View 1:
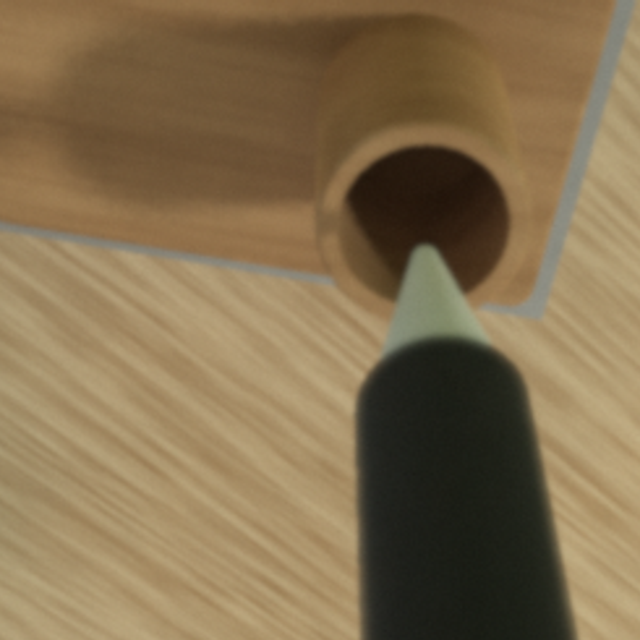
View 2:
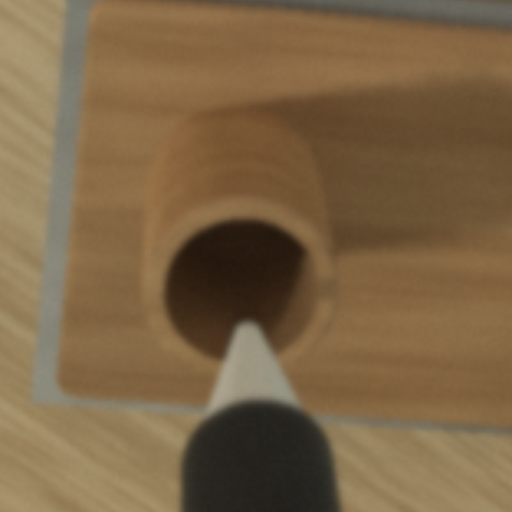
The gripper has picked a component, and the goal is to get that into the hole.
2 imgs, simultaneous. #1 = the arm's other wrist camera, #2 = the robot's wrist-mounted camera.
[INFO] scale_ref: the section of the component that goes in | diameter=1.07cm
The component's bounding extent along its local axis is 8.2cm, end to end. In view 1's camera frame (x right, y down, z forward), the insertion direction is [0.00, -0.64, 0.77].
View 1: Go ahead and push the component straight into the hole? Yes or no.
Yes. It's lined up and straight, so slide it straight in.
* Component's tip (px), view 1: [424, 257]
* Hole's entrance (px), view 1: [423, 228]
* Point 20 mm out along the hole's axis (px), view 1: [434, 339]
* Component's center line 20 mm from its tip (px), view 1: [438, 377]
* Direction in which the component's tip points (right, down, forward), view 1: [-0.01, -0.63, 0.78]
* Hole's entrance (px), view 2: [241, 291]
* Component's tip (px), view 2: [248, 333]
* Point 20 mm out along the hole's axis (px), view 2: [249, 385]
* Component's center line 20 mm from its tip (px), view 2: [255, 438]
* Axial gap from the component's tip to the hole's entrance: 8 mm
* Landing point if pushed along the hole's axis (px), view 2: [245, 299]
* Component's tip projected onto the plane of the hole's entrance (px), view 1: [421, 218]
